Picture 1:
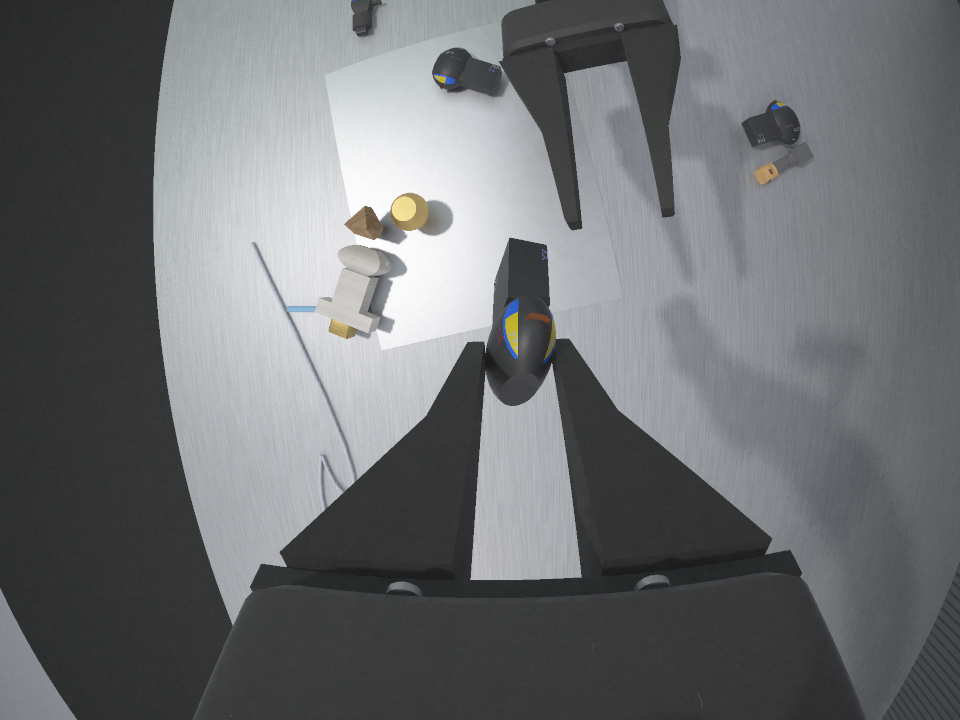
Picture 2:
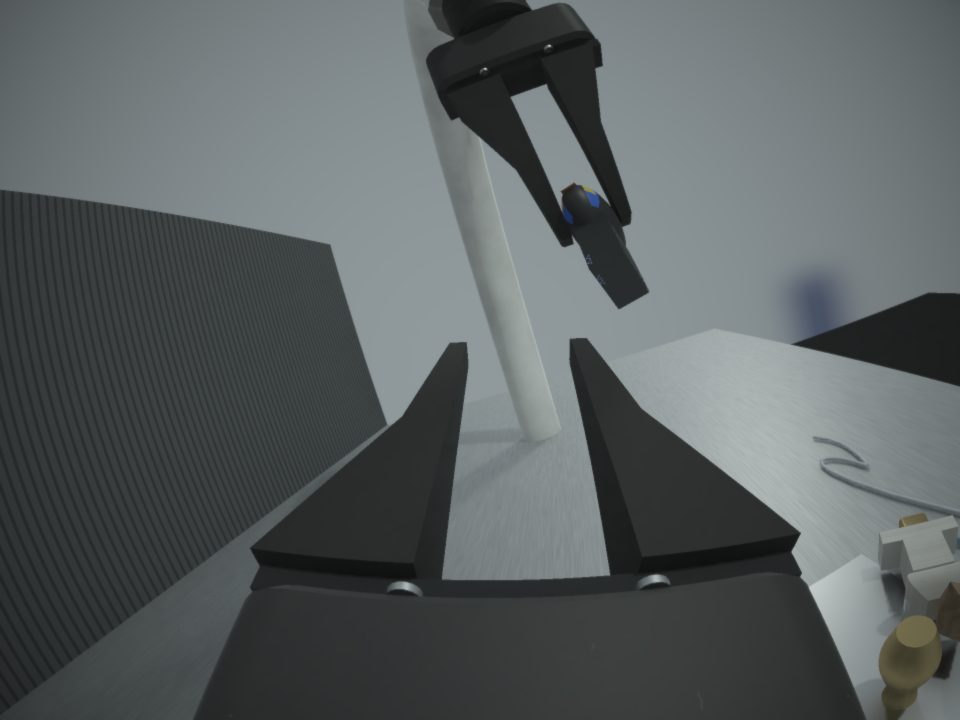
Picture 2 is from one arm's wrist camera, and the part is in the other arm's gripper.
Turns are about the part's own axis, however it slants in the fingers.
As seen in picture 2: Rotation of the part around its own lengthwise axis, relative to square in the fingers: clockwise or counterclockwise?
counterclockwise
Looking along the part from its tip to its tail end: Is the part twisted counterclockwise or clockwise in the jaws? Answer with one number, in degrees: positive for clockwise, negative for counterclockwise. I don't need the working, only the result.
-16
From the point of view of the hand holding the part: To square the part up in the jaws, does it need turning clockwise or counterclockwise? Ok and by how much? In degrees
16° counterclockwise
